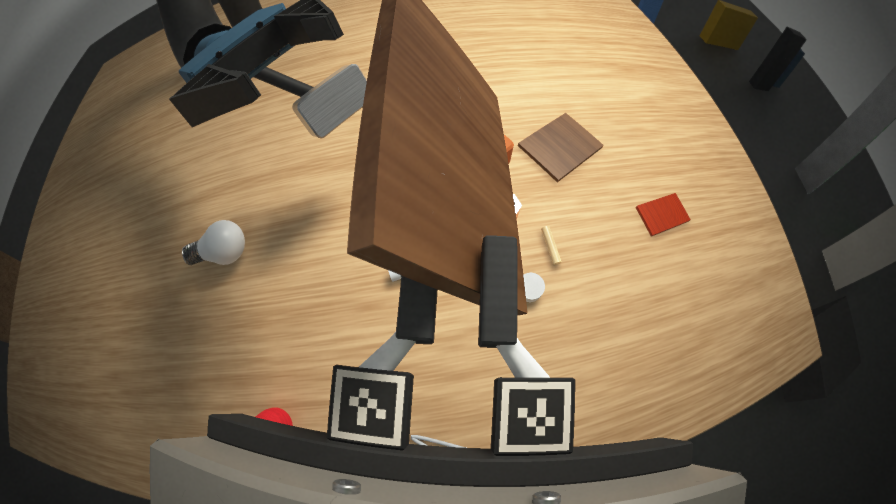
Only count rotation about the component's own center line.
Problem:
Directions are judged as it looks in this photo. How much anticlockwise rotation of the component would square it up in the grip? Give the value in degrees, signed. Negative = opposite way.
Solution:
-31
